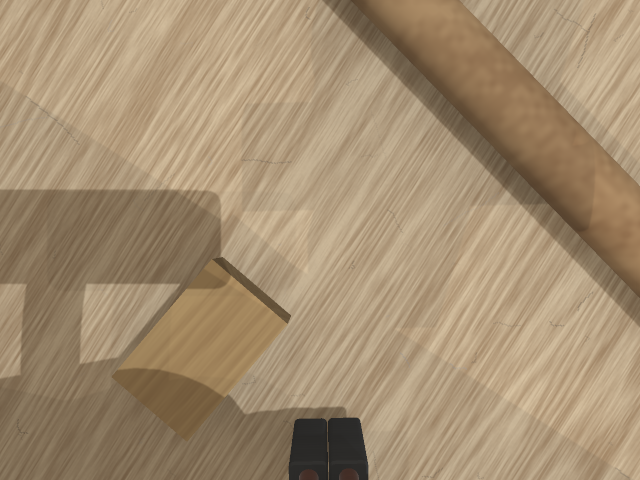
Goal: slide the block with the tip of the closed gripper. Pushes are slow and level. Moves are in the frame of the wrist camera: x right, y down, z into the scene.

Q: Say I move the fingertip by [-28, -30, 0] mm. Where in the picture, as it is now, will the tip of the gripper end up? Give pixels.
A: [221, 340]

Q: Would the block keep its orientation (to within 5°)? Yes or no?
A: No
